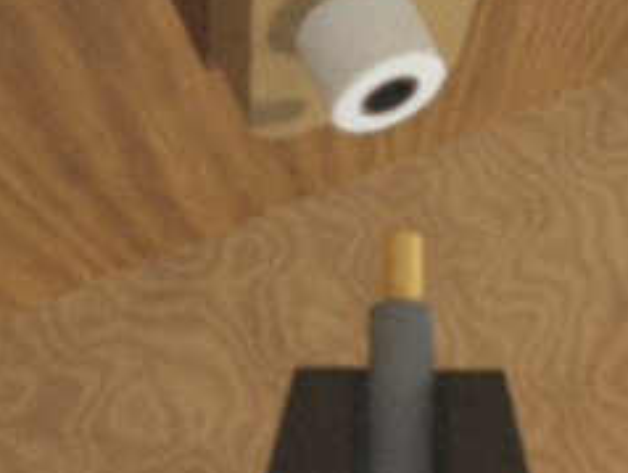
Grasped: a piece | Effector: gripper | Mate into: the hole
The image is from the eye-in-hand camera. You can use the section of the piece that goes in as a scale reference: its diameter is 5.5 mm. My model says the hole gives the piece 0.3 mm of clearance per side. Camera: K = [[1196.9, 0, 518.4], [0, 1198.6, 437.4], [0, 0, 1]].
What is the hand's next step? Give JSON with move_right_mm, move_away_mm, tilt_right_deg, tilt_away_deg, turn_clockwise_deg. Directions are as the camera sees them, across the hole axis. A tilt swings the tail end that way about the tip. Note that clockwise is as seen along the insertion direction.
{"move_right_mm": 6.6, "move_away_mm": -20.8, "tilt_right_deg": 25, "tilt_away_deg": 8, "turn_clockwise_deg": 0}
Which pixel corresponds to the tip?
[402, 234]
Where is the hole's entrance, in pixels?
[389, 95]
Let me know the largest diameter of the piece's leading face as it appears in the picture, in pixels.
28 px
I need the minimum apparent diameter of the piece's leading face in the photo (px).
12 px
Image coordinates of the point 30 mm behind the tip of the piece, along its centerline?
[399, 448]
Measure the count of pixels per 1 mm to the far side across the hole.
3.9
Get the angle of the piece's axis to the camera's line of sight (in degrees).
65°
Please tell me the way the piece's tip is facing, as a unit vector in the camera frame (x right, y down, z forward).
[-0.02, -0.96, 0.26]
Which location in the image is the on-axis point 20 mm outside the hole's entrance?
[462, 238]
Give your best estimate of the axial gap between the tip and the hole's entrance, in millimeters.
8.4 mm
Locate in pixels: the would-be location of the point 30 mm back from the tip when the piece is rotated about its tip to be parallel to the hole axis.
[500, 429]
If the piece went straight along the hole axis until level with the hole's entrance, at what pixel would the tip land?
[375, 182]
